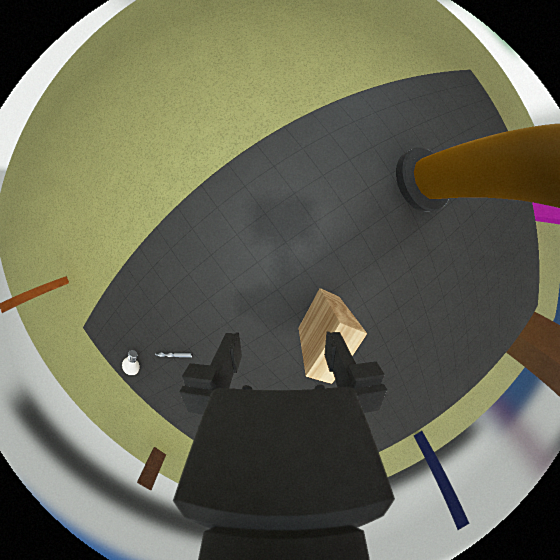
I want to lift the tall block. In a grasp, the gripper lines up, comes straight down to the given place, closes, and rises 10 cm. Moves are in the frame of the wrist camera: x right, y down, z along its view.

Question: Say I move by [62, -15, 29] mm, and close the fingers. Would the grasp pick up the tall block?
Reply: Yes

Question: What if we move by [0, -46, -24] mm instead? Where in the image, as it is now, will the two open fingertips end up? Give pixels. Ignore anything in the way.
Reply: [232, 286] and [334, 285]

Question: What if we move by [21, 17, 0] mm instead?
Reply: [268, 365] and [349, 361]

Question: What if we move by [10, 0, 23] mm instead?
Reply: [256, 336] and [330, 335]

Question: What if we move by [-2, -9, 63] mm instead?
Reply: [249, 318] and [311, 317]
